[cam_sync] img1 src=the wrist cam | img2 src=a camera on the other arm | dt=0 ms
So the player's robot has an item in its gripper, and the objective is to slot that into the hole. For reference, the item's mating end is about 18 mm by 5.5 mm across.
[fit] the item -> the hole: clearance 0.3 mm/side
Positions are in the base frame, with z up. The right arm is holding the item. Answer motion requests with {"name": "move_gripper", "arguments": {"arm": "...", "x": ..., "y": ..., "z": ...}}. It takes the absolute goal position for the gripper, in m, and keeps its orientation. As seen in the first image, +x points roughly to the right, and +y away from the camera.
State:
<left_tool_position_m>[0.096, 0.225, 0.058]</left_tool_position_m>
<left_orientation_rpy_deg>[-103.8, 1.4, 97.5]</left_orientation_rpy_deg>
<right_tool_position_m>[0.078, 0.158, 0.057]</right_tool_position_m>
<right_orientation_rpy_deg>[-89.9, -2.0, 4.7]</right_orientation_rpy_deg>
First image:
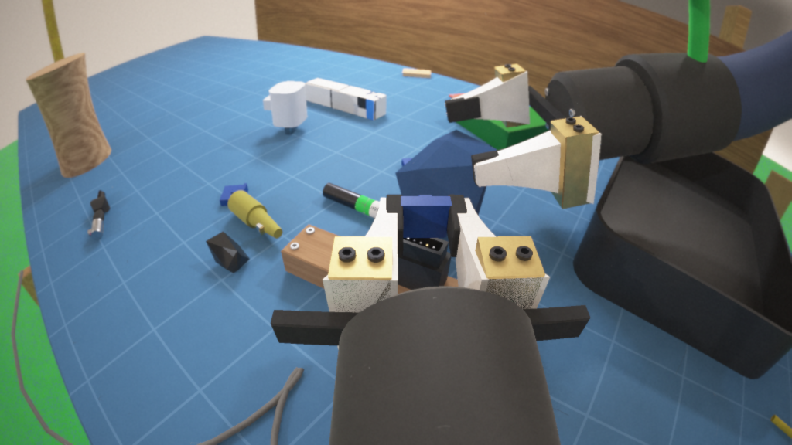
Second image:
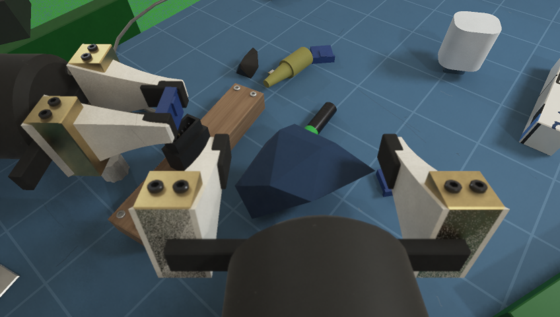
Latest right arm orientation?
[-89.9, -2.0, 4.7]

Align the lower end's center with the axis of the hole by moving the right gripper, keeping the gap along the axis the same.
{"name": "move_gripper", "arguments": {"arm": "right", "x": 0.077, "y": 0.160, "z": 0.057}}

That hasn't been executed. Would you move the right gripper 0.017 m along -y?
{"name": "move_gripper", "arguments": {"arm": "right", "x": 0.078, "y": 0.141, "z": 0.057}}
